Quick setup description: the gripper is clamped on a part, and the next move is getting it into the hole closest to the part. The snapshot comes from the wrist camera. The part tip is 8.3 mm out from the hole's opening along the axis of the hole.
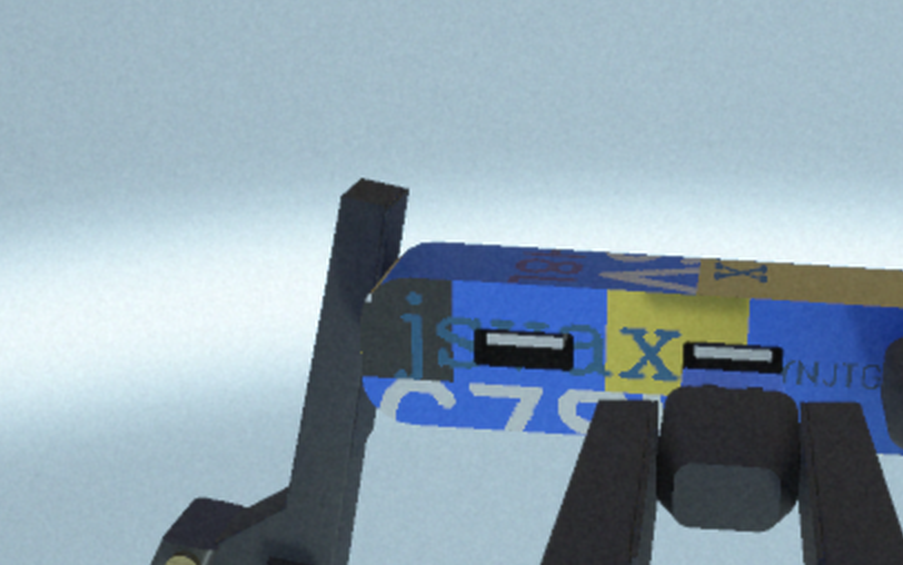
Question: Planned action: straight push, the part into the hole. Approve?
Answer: Yes. It's lined up and straight, so guide it straight in.
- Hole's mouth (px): (732, 362)
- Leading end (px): (731, 388)
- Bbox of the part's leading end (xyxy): [681, 367, 783, 408]
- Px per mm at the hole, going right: 8.0
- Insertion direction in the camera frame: [0.04, -0.37, 0.93]
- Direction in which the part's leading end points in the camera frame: [0.04, -0.37, 0.93]
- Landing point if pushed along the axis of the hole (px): (733, 363)
